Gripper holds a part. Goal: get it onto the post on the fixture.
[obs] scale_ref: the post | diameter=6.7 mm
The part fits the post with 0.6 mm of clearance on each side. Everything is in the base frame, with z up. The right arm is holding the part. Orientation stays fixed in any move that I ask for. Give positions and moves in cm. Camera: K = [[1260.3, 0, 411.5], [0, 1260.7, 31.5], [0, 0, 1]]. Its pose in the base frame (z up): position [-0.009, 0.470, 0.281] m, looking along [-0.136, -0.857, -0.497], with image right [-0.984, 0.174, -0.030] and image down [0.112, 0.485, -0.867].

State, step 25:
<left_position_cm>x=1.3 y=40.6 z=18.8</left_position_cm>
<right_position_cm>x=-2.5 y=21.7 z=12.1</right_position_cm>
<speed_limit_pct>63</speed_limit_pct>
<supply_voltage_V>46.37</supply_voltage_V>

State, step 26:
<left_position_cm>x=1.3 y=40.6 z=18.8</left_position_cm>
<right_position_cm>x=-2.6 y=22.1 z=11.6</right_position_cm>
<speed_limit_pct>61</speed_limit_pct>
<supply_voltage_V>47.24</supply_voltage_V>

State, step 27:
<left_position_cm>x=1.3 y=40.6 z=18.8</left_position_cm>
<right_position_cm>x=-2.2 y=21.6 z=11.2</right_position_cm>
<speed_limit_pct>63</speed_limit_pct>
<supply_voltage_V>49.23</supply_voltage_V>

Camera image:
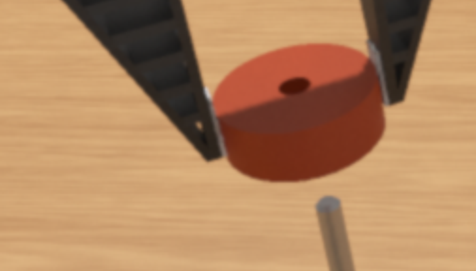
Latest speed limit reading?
63%

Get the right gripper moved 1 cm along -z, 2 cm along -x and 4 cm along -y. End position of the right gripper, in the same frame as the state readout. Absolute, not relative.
x=-4.2 y=17.6 z=10.2

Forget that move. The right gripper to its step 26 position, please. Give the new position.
x=-2.6 y=22.1 z=11.6

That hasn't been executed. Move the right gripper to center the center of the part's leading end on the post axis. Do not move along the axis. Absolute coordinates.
x=-2.4 y=21.7 z=11.2
